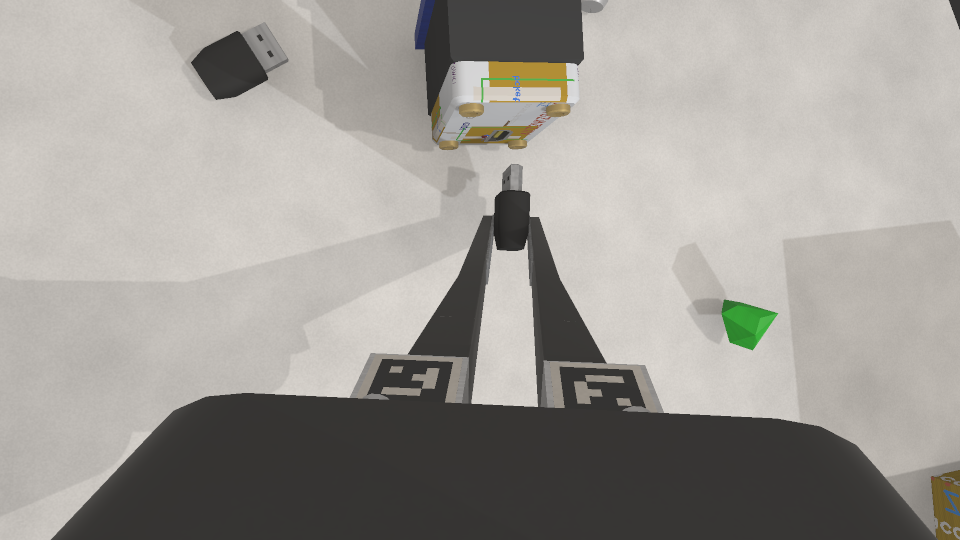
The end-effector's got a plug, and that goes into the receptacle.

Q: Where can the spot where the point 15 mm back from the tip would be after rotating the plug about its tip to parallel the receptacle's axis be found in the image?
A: (515, 212)

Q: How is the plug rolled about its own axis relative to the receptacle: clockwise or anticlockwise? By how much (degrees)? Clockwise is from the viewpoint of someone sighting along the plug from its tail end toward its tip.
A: 2 deg anticlockwise

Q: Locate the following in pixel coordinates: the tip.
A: (513, 168)

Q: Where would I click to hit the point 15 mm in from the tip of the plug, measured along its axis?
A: (511, 212)

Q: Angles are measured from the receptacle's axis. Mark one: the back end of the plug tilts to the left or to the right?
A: left

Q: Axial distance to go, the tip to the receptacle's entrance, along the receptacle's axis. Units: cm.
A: 1.11 cm

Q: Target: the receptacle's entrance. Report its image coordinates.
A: (499, 135)

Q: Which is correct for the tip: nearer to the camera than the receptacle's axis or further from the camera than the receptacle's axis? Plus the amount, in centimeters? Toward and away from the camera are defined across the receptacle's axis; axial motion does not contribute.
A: 0.18 cm further

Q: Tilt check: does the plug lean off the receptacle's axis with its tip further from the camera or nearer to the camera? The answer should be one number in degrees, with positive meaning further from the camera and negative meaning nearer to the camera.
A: 3
